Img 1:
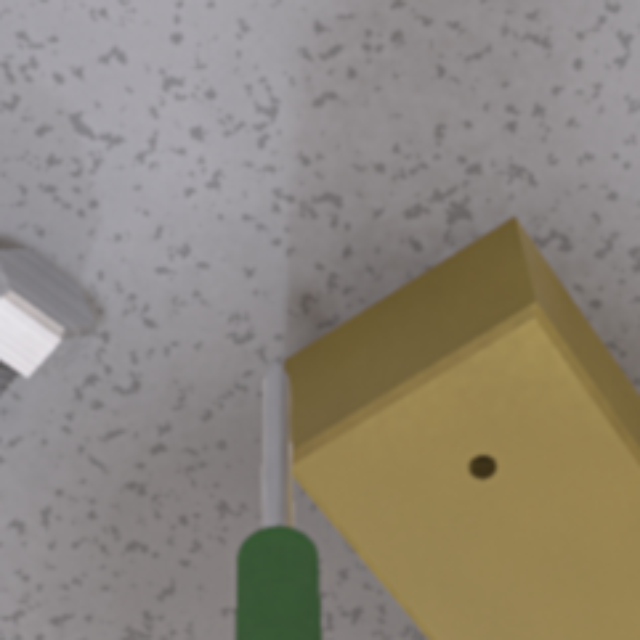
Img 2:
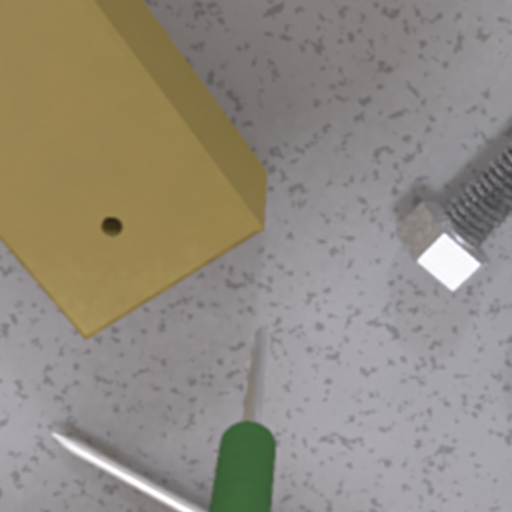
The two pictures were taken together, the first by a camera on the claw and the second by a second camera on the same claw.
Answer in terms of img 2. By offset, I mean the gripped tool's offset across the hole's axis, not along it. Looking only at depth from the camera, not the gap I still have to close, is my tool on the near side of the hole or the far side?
It's on the far side.
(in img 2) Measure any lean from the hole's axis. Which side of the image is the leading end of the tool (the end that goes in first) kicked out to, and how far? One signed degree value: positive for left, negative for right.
-2°
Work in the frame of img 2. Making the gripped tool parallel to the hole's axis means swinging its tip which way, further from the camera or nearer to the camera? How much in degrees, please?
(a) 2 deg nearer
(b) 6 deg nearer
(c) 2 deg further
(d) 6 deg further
a
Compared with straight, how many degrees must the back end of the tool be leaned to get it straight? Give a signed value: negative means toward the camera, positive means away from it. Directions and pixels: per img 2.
+2°
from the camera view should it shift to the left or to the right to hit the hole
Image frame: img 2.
to the left
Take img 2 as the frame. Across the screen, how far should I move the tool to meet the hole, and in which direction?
27.4 mm to the left
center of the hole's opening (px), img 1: [482, 467]
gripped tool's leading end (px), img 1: [276, 362]
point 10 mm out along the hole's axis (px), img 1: [489, 509]
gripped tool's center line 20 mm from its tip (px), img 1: [276, 454]
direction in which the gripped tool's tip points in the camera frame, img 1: [-0.09, -0.50, 0.86]
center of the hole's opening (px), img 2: [111, 226]
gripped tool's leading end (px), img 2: [262, 326]
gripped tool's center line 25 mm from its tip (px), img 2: [254, 397]
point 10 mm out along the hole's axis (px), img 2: [103, 251]
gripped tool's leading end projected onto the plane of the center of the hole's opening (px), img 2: [263, 317]
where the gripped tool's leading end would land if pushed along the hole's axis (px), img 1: [276, 348]
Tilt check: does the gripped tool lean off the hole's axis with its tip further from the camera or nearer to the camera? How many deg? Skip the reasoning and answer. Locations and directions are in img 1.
3 deg nearer
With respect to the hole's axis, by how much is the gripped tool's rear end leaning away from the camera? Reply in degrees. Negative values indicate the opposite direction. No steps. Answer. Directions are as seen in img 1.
3
